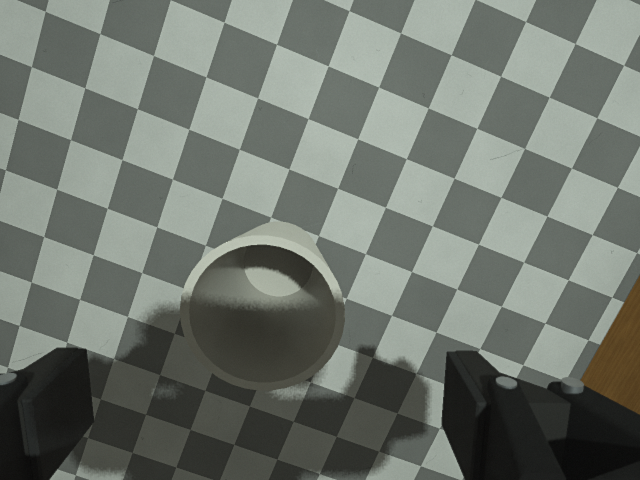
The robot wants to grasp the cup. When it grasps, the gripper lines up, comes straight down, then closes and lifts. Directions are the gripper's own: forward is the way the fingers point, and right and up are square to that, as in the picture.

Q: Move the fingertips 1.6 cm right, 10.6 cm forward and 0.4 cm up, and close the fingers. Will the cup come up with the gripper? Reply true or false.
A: false
